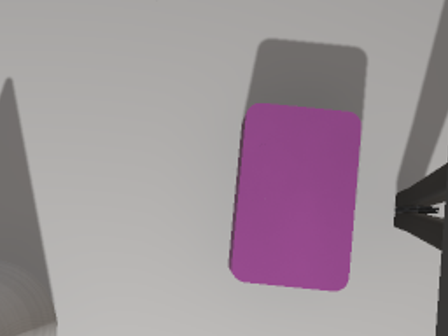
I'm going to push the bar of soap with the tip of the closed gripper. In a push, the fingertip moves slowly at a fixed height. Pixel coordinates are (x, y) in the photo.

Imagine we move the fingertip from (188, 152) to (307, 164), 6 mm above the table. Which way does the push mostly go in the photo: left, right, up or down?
right

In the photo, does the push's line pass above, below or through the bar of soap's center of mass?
Above it

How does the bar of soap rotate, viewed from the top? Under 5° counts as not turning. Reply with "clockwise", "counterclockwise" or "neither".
clockwise
